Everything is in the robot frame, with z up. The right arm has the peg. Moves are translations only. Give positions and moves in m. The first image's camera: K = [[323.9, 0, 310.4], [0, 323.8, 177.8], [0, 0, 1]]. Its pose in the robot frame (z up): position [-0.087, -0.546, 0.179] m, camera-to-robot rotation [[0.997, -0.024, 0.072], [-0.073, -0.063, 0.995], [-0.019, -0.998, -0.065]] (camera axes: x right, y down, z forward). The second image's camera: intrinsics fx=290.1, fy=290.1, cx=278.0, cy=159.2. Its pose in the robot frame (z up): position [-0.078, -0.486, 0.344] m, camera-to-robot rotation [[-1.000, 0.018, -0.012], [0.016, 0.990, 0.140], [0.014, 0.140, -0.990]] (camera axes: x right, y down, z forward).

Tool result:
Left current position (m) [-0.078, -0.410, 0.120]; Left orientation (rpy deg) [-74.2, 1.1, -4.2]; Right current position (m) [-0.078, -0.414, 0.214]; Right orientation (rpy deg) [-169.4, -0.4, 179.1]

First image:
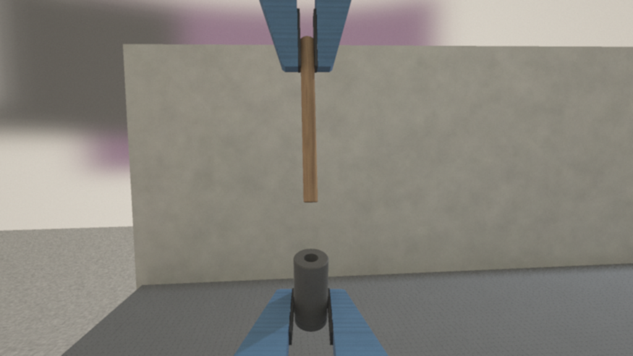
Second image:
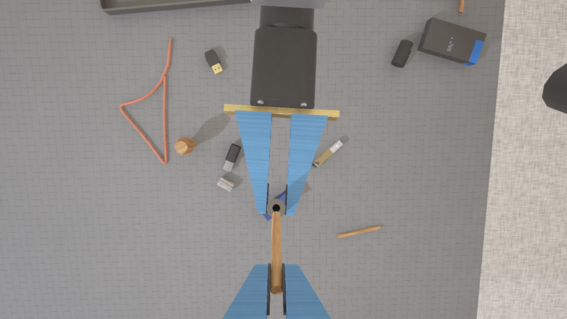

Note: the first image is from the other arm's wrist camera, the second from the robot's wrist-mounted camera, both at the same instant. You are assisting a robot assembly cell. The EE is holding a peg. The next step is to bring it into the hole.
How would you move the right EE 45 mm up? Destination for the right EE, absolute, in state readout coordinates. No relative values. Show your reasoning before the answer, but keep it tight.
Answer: Now at [-0.078, -0.414, 0.214]
Move by [0.000, 0.000, 0.045]
x: -0.078 + 0.000 = -0.078
y: -0.414 + 0.000 = -0.414
z: 0.214 + 0.045 = 0.259
Answer: [-0.078, -0.414, 0.259]
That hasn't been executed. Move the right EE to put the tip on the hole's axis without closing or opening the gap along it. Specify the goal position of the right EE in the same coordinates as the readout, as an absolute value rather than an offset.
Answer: [-0.078, -0.418, 0.213]
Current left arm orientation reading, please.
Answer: [-74.2, 1.1, -4.2]
